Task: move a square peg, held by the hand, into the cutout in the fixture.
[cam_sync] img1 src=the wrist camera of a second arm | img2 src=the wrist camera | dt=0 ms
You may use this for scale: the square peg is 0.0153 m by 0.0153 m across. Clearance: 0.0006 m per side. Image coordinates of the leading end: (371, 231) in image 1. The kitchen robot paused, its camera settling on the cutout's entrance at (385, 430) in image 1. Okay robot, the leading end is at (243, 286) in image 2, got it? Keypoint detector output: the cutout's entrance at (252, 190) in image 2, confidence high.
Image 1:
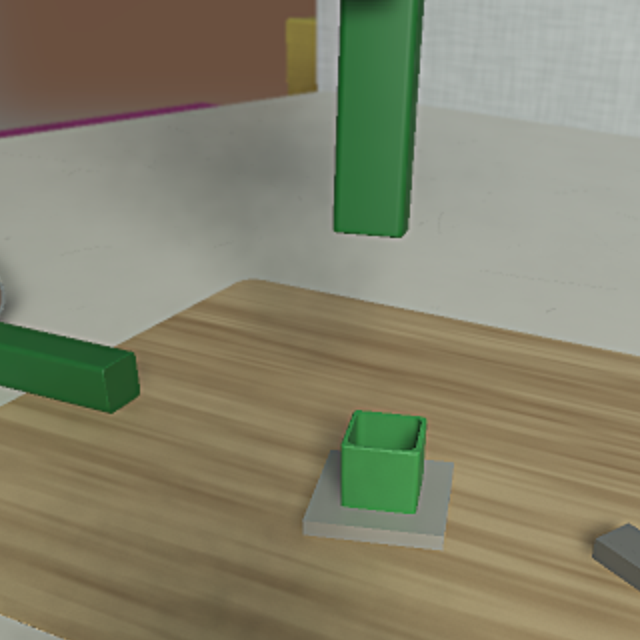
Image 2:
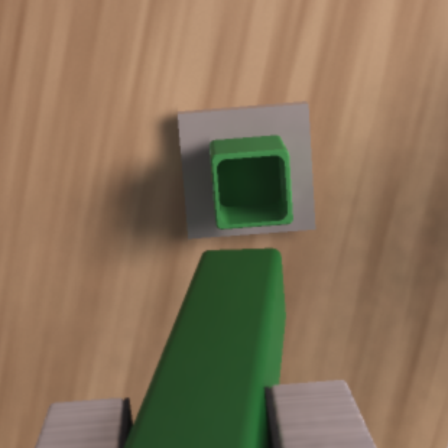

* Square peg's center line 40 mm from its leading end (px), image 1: (382, 26)
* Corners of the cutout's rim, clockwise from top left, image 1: (358, 411), (422, 418), (415, 451), (346, 443)
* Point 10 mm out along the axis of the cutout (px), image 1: (387, 394)
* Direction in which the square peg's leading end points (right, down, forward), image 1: [-0.07, 0.91, 0.40]
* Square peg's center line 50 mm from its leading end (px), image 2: (208, 433)
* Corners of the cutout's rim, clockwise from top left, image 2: (216, 159), (284, 154), (288, 220), (221, 225)
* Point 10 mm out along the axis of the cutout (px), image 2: (255, 201)
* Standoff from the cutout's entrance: 47 mm
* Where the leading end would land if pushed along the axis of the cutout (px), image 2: (230, 213)
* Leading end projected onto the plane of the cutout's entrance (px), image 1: (366, 417)

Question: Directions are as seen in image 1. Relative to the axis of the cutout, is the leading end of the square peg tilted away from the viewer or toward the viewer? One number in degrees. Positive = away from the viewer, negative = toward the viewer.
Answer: -9

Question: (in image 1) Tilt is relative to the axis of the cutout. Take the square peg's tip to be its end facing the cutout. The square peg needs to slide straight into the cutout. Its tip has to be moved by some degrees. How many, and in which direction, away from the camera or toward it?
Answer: 9 degrees, away from the camera.

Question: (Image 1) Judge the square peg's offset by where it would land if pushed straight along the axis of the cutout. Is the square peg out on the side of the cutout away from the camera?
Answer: Yes

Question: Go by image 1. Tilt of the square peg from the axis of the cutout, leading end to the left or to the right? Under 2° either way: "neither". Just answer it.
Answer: neither

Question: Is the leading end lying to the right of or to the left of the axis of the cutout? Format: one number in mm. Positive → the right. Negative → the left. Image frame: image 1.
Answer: -5

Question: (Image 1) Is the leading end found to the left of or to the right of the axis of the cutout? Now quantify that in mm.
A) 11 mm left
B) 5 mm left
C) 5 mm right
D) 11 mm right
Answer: B

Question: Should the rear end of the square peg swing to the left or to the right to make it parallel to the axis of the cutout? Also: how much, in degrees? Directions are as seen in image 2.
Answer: Right, 9°

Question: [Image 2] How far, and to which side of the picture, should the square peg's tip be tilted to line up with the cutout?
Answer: 9° to the left
